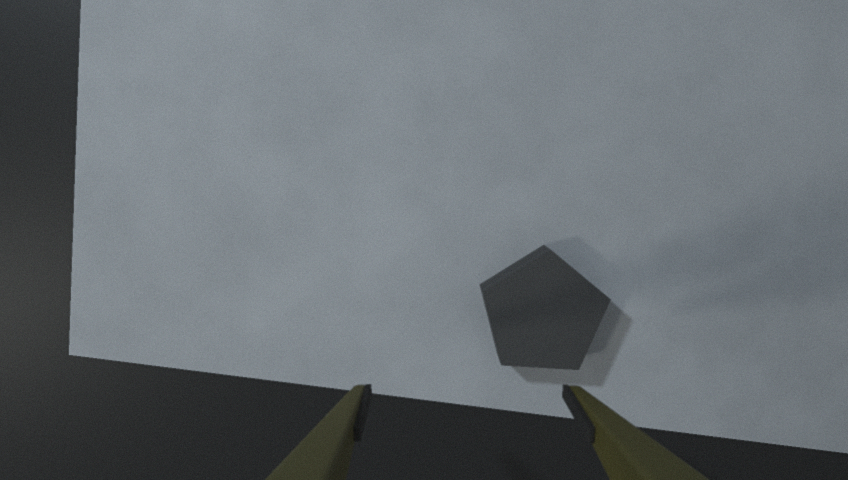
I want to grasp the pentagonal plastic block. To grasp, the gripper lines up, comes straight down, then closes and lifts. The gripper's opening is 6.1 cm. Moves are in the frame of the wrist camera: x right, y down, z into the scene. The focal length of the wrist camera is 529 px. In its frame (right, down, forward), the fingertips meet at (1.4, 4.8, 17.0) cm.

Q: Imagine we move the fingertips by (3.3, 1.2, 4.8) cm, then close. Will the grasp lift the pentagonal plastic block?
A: No.

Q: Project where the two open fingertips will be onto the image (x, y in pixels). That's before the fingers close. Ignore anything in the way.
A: (462, 384) and (610, 385)

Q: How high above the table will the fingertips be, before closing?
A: 0.6 cm

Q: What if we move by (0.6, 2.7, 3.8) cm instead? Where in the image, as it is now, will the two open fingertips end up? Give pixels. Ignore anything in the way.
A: (396, 430) and (551, 431)

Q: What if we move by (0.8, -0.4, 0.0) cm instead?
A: (397, 376) and (587, 376)

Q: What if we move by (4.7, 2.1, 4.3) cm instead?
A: (498, 410) and (649, 411)

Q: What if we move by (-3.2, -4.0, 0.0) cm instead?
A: (273, 265) and (463, 265)

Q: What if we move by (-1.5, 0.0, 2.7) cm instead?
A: (339, 369) and (503, 370)

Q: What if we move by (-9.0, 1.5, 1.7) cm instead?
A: (123, 418) and (294, 419)
